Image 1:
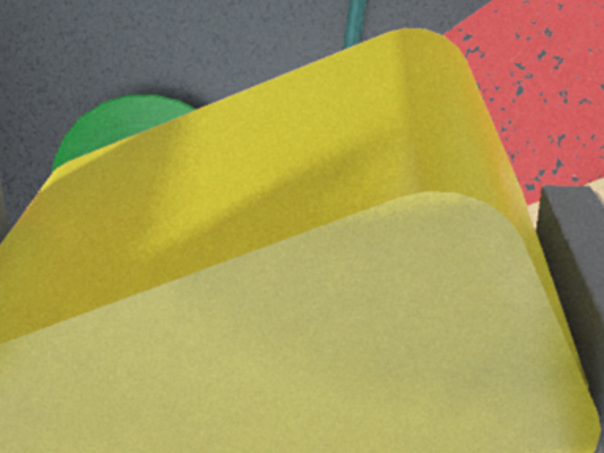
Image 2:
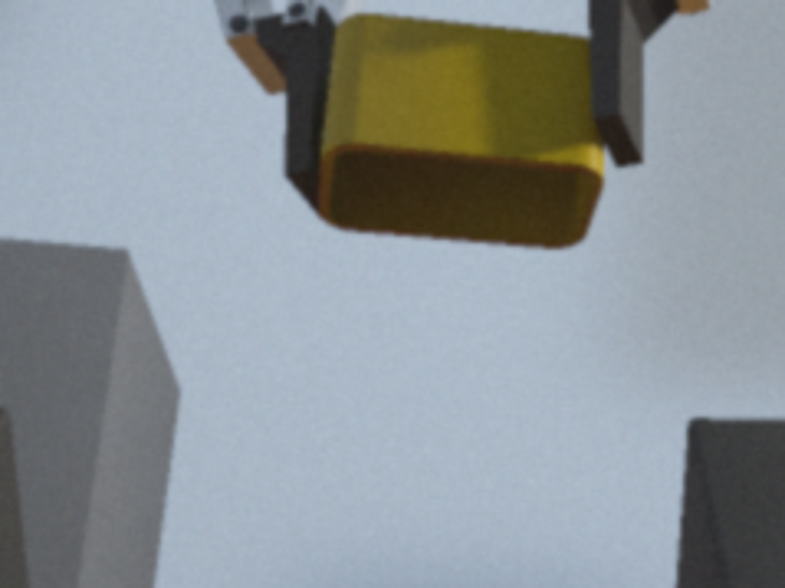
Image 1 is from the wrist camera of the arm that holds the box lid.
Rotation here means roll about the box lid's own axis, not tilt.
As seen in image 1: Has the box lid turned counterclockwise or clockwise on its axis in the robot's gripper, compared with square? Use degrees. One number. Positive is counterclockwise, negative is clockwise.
26

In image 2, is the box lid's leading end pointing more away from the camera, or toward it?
Toward

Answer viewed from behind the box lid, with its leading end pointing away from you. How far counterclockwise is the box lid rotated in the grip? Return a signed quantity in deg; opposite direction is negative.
26
